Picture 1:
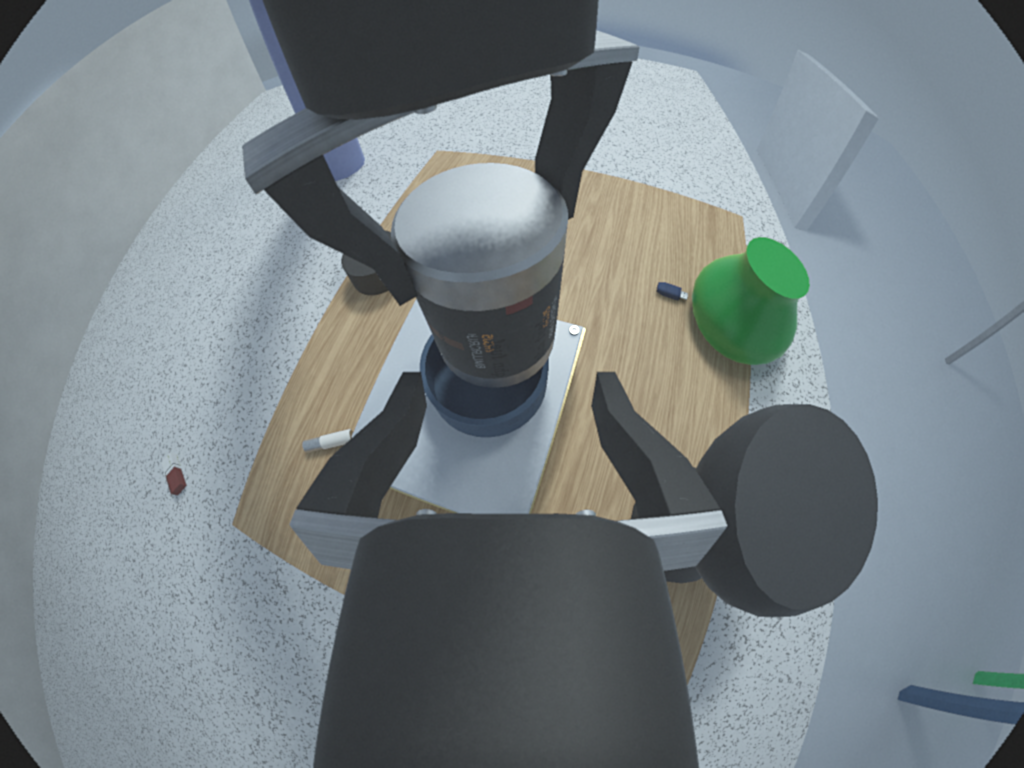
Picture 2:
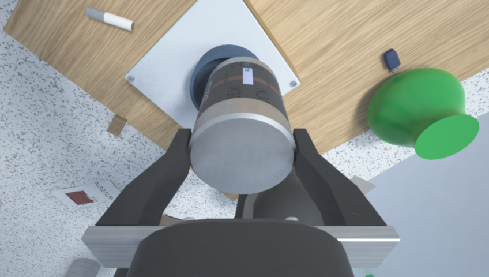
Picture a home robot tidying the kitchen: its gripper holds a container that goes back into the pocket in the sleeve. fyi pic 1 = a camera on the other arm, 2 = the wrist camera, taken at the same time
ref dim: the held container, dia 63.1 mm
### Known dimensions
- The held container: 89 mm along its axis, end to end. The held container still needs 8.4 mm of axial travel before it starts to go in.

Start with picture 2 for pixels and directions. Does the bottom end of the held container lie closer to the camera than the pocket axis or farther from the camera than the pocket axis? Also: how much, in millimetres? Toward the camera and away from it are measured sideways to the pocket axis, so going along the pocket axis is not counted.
closer, 6.6 mm
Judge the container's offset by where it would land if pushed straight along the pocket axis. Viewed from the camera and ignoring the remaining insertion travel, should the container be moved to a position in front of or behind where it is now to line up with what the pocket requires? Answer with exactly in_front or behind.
behind
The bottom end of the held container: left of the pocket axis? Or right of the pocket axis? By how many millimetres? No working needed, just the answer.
right, 12.5 mm
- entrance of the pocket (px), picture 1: [483, 361]
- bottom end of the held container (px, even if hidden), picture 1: [496, 335]
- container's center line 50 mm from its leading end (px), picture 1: [487, 277]
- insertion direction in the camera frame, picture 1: [0.04, 0.37, 0.93]
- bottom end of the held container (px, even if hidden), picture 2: [242, 91]
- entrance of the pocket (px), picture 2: [228, 93]
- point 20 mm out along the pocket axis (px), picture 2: [227, 103]
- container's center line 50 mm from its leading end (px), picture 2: [242, 123]
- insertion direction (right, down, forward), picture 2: [0.00, -0.61, 0.79]
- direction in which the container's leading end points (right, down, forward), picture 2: [0.00, -0.61, 0.79]
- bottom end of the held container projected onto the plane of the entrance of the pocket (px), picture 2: [242, 87]
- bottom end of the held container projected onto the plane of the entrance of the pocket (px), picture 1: [497, 342]
